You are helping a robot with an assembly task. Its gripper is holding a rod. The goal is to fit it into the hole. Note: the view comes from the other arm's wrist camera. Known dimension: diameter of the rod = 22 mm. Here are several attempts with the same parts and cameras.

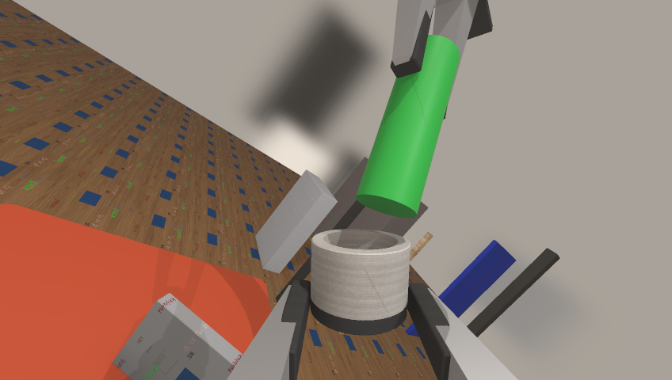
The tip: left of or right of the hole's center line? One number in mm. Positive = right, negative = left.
8.4

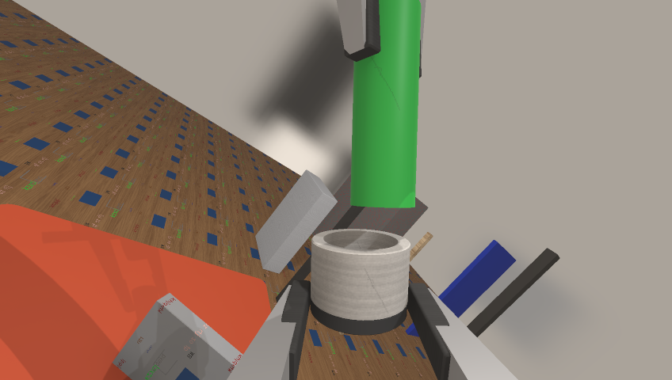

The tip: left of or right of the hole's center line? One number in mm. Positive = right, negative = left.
7.2

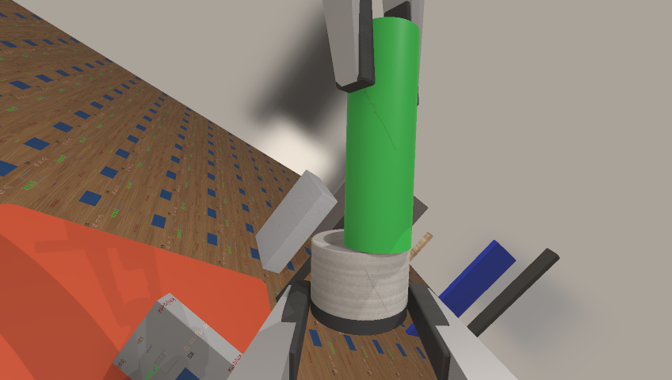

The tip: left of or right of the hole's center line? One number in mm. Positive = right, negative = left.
5.8

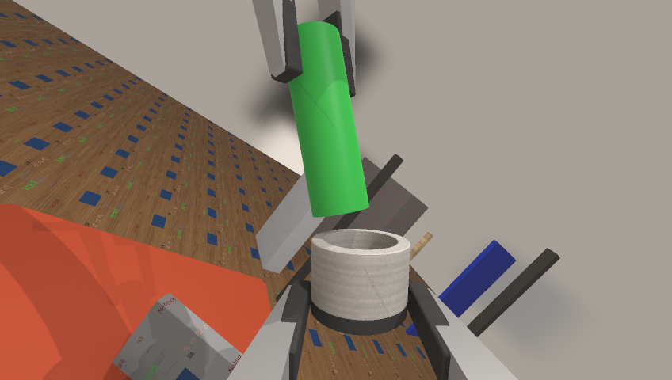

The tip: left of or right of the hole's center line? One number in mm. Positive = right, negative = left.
-7.5

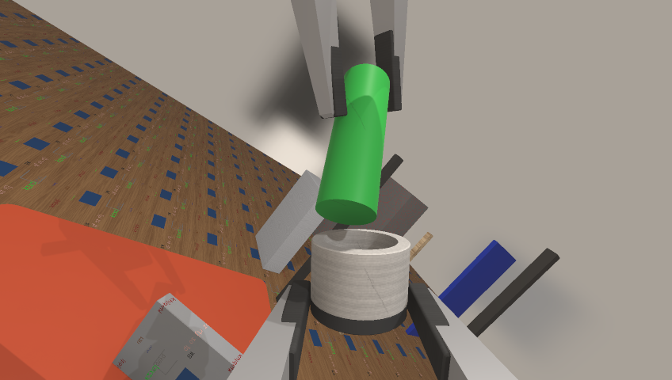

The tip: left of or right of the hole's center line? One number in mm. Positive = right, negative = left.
-5.6

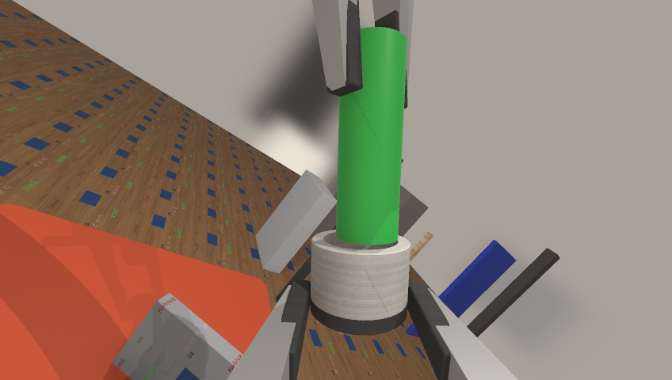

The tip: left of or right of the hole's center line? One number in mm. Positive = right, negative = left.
2.2

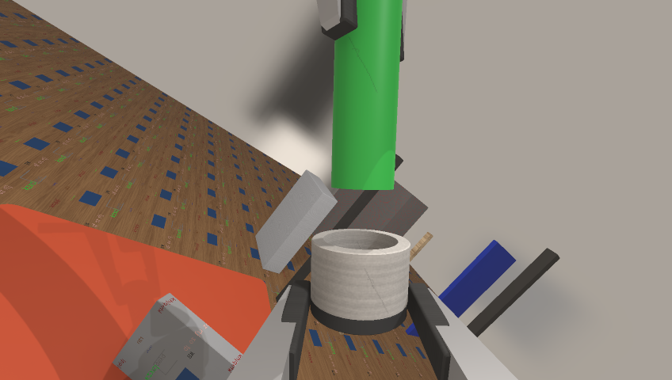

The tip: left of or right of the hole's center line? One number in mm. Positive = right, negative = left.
0.0

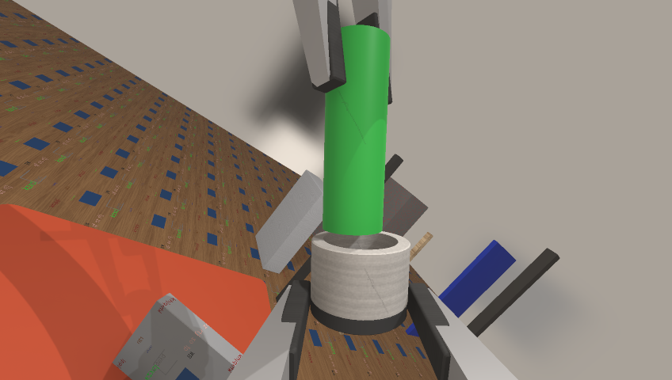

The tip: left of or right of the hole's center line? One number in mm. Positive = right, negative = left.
-3.1
